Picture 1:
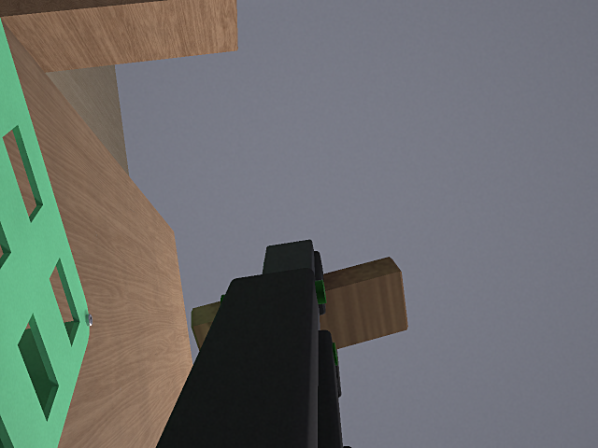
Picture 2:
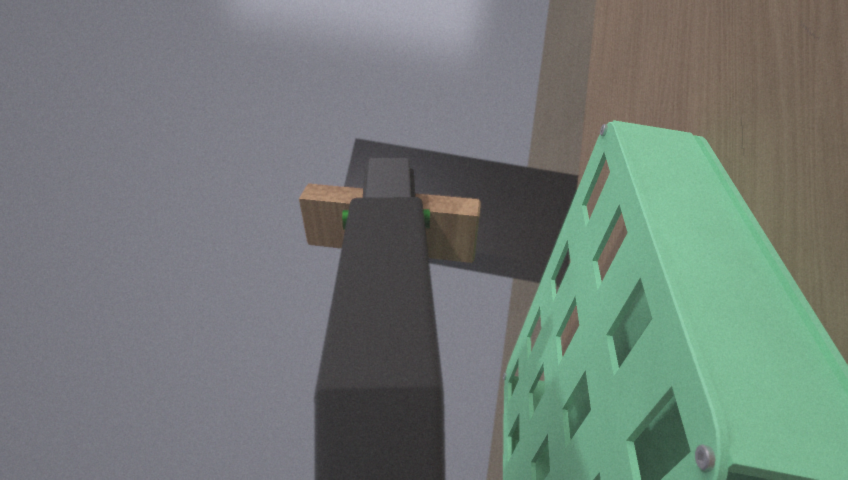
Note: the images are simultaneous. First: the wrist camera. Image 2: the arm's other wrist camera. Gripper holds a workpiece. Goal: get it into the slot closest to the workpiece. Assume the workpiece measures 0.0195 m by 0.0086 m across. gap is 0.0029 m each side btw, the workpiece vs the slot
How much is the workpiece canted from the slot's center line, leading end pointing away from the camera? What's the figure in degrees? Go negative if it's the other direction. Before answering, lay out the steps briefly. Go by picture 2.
If it were straight, the workpiece would be seen about 86° from end-on
It's seen about 89° from end-on
Its rear end leans 89 - 86 = 3° away from the camera, so its leading end points towards the camera
Answer: -3
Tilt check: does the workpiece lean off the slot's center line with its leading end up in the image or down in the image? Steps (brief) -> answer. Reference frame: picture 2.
Leading end at (477, 232)
50 mm back along its center line: (327, 216)
If it were straight, that would be at (325, 205)
The difference has a component of 11.0 px down in the image
At about 3.03 px/mm, that's 11.0 / 3.03 = 3.6 mm
Its rear end leans asin(3.6 / 50) = 4° that way, so its leading end points up in the image
Answer: Up
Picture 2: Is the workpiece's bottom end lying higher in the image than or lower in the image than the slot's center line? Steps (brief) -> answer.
Leading end at (477, 232), slot at (608, 247)
Gap along the axis ≈ 42.5 mm
Pushed straight in, it lands at (610, 255)
Its miss has a component of 7.0 px down in the image
Scale that way ≈ 3.13 px/mm
Offset = 7.0 / 3.13 = 2.2 mm
Answer: Lower
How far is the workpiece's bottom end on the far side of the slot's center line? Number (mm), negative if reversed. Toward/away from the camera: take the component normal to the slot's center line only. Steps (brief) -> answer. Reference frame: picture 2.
Picture 2: leading end at (477, 232), slot at (608, 247)
Picture 1: leading end at (200, 346), slot at (39, 367)
Let g be the gap along the axis, d the offset away from picture 2's camera, and s the offset downward in picture 2
s ≈ 2.2 mm
In picture 2 it looks 39.2 mm out along the axis: 0.94 g + 0.33 d = 39.2
In picture 1 it looks 2.4 mm across the axis (down is positive): -0.96 d - 0.27 s = 2.4
Solving: g = 42.8 mm, d = -3.1 mm
Answer: -3.1
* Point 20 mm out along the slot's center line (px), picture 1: (116, 353)
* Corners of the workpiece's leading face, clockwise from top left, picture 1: (191, 312), (208, 364), (209, 381), (191, 327)
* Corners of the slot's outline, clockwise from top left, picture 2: (619, 203), (627, 232), (597, 290), (592, 260)
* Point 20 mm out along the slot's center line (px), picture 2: (546, 237)
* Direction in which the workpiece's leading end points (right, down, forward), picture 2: [0.99, 0.10, -0.12]
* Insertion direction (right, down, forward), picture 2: [0.98, 0.17, -0.05]
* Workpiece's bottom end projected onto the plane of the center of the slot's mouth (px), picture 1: (36, 377)
